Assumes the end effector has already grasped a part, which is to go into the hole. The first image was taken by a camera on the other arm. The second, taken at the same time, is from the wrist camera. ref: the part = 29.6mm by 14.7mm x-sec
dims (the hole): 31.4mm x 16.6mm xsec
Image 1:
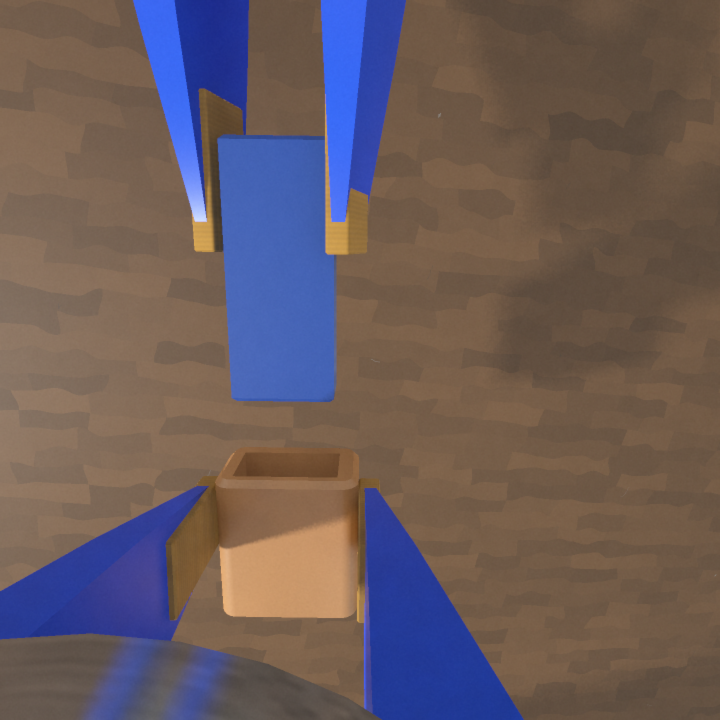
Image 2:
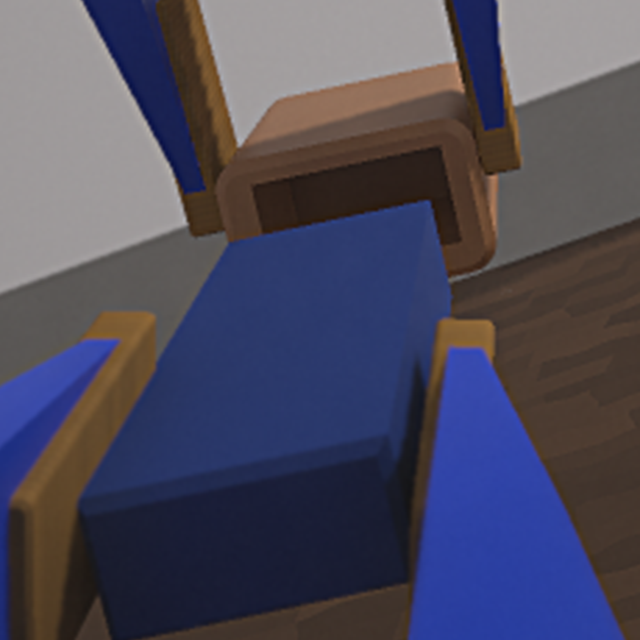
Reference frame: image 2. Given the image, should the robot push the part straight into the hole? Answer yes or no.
Yes. It's lined up and straight, so slide it straight in.

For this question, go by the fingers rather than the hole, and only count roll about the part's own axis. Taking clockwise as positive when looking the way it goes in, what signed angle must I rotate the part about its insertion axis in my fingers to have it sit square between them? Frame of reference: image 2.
14°
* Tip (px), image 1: [286, 394]
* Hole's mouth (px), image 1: [289, 464]
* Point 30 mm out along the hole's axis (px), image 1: [286, 372]
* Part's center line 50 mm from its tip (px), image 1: [282, 224]
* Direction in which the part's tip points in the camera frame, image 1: [-0.01, 0.97, 0.24]
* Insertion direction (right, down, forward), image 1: [-0.01, 0.97, 0.24]
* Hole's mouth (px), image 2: [357, 213]
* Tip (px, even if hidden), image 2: [341, 266]
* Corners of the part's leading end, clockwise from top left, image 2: [240, 245], [424, 206], [442, 286], [260, 325]
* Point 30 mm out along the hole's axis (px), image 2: [333, 282]
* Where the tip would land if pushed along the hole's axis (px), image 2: [359, 215]
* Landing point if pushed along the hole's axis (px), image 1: [288, 463]
